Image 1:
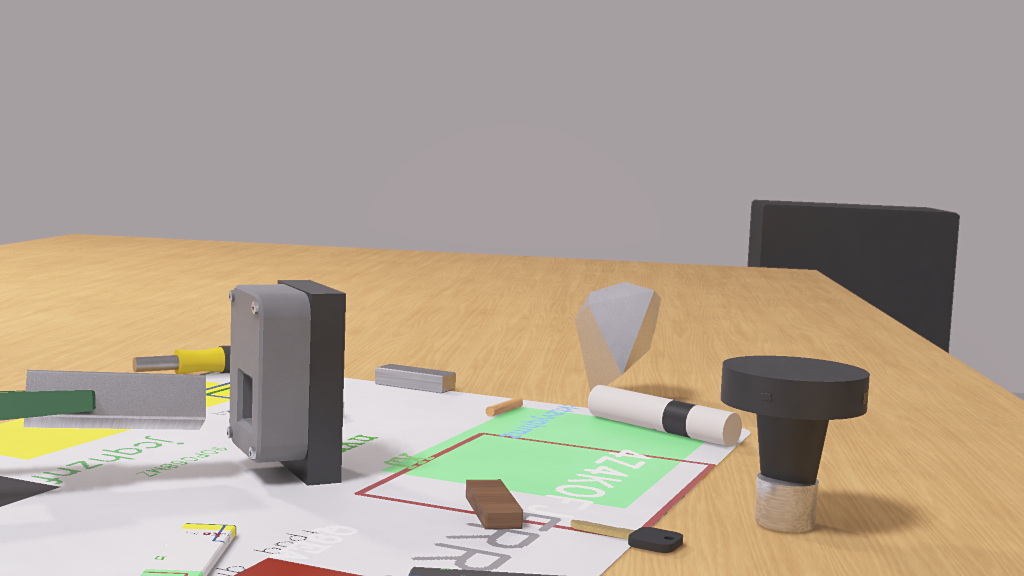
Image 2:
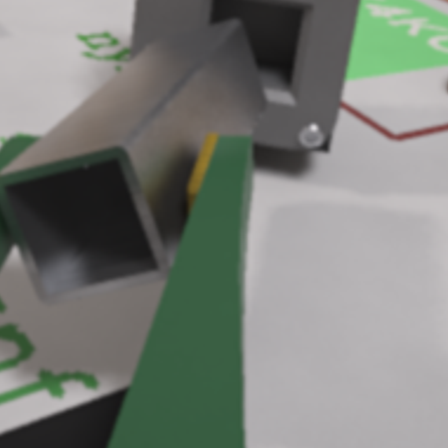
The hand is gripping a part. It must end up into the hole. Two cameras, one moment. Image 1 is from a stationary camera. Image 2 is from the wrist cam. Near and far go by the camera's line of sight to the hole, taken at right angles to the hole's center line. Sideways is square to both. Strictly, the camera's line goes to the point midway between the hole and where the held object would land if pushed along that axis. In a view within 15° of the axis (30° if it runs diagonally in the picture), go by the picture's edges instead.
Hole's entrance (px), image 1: (244, 400)
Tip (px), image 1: (202, 402)
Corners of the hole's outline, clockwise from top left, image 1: (238, 372), (251, 381), (250, 429), (238, 418)
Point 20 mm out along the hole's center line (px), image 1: (198, 403)
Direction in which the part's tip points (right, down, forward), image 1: [0.93, 0.06, 0.37]
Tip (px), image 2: (210, 74)
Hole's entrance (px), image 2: (251, 46)
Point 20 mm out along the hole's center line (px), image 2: (241, 79)
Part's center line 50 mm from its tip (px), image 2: (133, 165)
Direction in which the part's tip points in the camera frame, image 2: [0.09, -0.28, 0.96]
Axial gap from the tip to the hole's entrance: 16.6 mm
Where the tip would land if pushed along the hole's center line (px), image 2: (221, 47)
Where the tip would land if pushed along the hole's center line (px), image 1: (240, 400)
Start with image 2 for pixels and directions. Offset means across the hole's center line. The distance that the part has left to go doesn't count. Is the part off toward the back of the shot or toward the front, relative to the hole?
Toward the back
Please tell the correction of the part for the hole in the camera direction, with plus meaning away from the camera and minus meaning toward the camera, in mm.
-2.6 mm
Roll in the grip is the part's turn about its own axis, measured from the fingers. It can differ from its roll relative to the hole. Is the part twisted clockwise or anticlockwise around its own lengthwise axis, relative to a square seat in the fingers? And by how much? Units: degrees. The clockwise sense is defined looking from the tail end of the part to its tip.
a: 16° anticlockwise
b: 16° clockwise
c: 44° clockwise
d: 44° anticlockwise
a
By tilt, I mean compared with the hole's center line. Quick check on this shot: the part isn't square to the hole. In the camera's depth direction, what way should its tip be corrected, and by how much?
Toward the camera, 2°
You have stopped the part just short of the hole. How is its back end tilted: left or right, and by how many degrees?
Left, 6°
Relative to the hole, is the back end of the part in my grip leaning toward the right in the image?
No
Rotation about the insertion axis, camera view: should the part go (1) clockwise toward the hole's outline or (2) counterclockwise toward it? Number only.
1
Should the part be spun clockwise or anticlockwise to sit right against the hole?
clockwise
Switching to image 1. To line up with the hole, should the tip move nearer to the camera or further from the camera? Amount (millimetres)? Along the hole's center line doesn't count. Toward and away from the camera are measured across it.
Nearer, 6.8 mm
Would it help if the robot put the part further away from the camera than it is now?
No
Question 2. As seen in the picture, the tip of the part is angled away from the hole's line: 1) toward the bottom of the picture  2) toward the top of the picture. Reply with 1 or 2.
1
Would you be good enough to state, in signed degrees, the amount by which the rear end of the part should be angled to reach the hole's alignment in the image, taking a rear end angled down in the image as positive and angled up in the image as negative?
+5°
